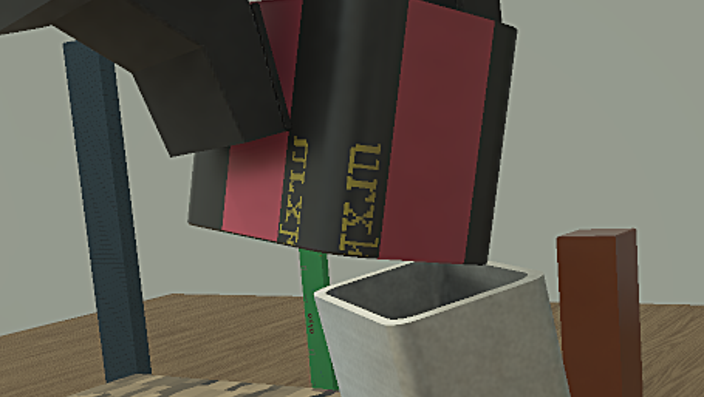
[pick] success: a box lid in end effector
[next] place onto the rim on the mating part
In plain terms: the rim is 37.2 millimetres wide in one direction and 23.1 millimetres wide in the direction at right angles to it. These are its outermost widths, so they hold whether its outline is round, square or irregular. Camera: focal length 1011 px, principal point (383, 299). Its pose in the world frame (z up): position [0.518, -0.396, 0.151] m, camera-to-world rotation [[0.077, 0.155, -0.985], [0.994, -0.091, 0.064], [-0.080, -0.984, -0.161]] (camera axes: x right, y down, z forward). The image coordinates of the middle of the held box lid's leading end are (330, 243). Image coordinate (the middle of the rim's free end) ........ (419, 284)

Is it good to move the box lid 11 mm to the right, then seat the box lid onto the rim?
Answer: Not yet. Tilt the box lid's back end 21° to the left and 6° nearer to the camera, pivoting on its leading end. Roll it 18° clockwise, as seen from its back end. Then make that move, and guide it straight on.
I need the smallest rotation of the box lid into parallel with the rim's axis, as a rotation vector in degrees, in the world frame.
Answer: [21, 5, 0]
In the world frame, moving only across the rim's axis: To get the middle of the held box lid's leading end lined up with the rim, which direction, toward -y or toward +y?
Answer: +y
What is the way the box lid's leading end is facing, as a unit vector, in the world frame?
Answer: [0.04, -0.20, -0.98]
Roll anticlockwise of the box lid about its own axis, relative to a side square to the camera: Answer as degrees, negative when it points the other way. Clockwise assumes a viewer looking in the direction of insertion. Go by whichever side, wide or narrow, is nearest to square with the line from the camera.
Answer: 36
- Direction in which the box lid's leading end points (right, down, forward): [-0.12, 0.99, 0.11]
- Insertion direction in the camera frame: [0.24, 0.95, 0.22]
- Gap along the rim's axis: 9 mm
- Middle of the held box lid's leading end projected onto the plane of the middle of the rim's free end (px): (346, 303)
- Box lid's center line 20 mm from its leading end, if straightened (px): (293, 103)
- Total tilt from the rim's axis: 22°
